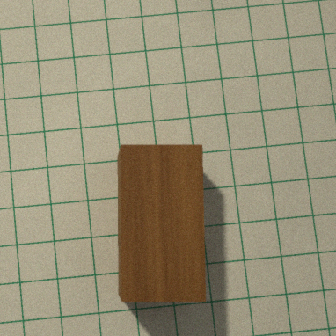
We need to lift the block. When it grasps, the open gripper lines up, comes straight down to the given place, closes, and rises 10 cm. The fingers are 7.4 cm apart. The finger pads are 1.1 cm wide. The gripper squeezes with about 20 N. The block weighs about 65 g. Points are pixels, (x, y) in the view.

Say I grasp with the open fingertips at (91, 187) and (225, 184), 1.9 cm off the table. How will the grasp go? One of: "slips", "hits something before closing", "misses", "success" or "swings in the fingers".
success
